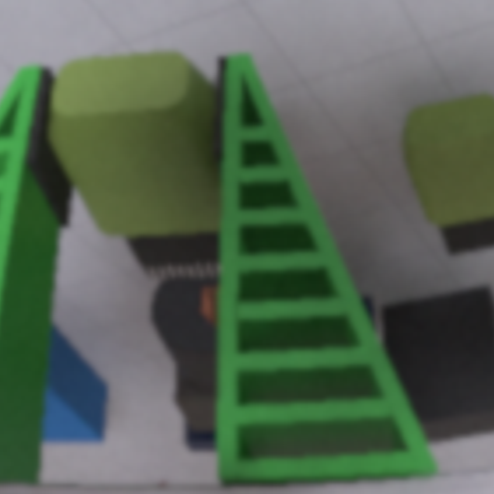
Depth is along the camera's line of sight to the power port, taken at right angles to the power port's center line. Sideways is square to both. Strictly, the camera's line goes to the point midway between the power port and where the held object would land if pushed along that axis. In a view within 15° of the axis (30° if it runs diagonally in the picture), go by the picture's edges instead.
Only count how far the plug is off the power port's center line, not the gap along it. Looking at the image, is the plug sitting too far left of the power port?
Yes
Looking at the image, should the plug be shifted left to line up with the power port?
No
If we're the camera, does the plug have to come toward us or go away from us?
away from us
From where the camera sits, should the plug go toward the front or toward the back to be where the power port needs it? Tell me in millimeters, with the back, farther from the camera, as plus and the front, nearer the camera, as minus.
+11.2 mm
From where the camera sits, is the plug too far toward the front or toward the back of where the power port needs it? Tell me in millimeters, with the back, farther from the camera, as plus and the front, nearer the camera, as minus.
-11.2 mm
